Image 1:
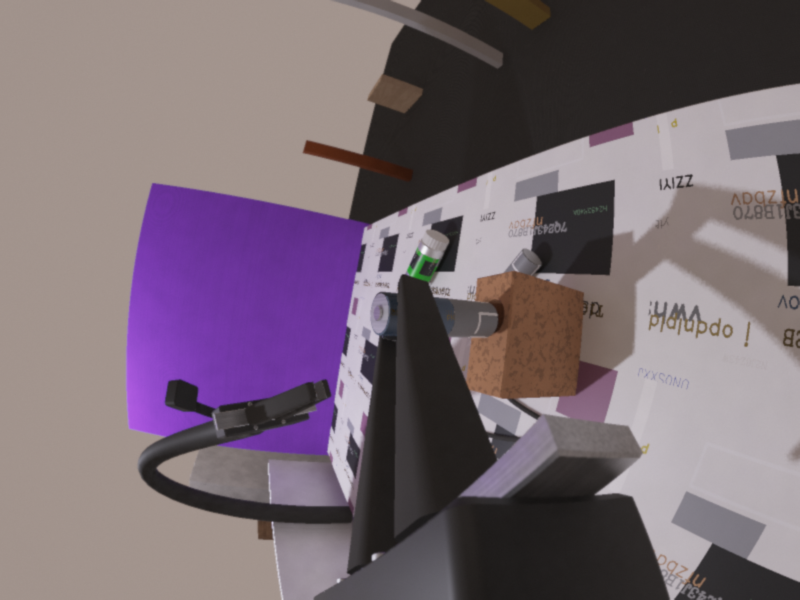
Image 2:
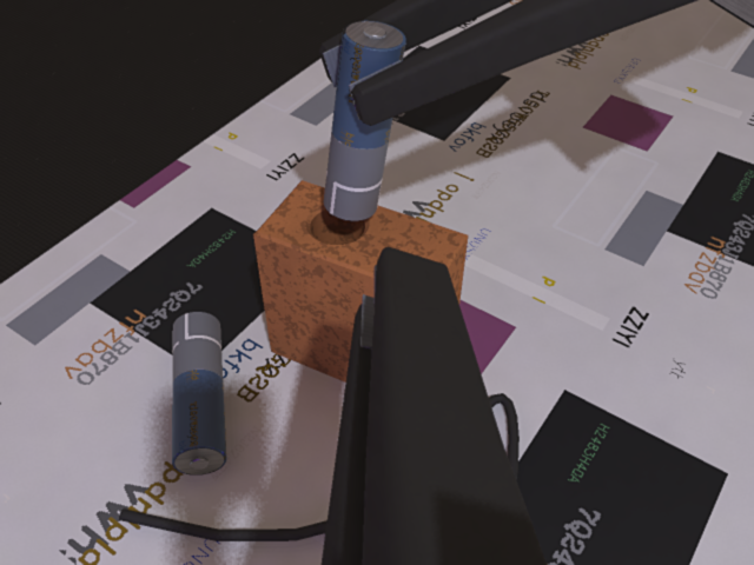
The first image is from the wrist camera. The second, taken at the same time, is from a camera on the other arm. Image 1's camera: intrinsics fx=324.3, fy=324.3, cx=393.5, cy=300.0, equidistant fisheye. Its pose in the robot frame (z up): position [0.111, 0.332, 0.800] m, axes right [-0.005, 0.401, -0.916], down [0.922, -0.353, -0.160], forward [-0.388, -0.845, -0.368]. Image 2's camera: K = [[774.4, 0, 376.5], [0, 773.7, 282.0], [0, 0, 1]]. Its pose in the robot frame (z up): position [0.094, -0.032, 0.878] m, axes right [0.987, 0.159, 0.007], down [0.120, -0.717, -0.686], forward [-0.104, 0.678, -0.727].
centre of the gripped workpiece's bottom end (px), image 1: (485,320)
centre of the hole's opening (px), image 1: (490,316)
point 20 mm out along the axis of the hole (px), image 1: (464,311)
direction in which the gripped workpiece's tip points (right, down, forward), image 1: [0.87, 0.08, 0.48]
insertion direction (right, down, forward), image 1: [0.92, 0.16, 0.37]
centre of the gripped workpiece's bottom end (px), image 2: (350,204)
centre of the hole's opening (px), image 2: (337,222)
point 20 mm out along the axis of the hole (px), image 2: (336,183)
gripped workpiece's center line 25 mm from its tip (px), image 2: (358,150)
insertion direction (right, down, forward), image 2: [-0.01, 0.69, 0.73]
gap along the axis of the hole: 8 mm
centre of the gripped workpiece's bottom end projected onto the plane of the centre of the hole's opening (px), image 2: (350,218)
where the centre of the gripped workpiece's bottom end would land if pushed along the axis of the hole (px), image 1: (494,321)

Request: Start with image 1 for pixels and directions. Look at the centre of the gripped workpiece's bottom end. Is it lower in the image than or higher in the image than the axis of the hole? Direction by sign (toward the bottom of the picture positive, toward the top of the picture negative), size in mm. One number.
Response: 3

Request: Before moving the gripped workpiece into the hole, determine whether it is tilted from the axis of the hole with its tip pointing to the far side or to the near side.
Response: far side

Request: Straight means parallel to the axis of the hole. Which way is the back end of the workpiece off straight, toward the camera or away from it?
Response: Toward the camera, by 7°.

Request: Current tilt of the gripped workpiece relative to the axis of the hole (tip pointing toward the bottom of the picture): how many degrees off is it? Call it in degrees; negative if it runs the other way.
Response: -4

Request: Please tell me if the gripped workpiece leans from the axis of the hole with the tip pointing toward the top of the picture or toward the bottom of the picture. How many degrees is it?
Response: 4° up

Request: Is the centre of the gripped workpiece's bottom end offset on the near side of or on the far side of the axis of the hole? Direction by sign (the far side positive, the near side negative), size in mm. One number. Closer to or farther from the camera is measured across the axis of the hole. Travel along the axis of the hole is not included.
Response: -5

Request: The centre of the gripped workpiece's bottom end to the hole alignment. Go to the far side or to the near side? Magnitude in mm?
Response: 5 mm to the far side
